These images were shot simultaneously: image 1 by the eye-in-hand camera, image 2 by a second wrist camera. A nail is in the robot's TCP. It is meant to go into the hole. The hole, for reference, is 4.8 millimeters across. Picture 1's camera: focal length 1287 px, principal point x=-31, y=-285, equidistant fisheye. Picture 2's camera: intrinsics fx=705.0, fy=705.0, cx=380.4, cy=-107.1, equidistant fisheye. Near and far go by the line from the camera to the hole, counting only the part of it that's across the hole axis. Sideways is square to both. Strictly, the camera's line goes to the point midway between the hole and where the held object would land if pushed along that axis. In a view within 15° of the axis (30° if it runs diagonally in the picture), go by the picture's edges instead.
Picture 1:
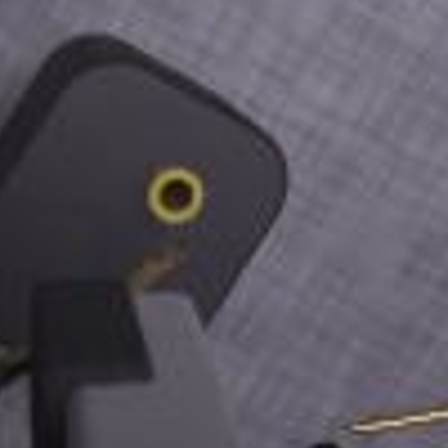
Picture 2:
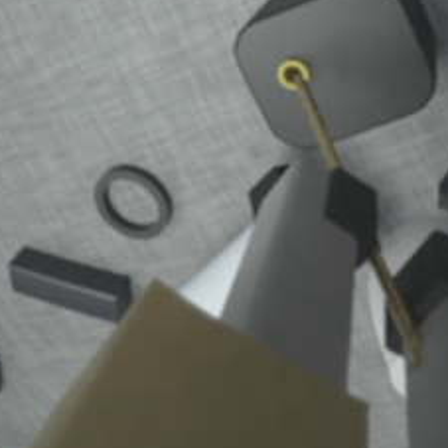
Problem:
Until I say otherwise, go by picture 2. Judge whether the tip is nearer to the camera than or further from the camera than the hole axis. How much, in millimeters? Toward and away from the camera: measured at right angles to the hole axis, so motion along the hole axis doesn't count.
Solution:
nearer, 4.6 mm
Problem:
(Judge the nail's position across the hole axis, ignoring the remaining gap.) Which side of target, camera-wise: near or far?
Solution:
Near.
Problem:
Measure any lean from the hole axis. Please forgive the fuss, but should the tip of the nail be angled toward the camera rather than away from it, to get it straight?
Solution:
No
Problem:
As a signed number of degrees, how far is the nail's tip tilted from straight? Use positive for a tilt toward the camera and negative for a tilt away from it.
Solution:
+3°
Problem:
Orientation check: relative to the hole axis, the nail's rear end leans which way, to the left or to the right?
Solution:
right
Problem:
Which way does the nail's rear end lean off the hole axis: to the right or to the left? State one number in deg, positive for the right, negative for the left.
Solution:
29
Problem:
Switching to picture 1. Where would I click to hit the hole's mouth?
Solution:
x=176, y=195
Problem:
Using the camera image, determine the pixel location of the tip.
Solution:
x=185, y=243
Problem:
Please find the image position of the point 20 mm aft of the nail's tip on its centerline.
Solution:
x=127, y=286
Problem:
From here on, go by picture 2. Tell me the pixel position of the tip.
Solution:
x=296, y=72
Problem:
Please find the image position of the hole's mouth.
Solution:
x=292, y=75
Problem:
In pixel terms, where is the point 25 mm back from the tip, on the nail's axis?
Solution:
x=326, y=144
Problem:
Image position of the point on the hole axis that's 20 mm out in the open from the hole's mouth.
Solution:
x=274, y=108
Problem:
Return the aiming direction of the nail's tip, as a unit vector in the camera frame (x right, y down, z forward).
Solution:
[-0.33, -0.38, 0.87]
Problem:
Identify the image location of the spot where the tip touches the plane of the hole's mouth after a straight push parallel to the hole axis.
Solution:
x=302, y=60
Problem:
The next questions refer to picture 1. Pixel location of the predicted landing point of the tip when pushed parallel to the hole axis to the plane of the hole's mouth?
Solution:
x=176, y=228
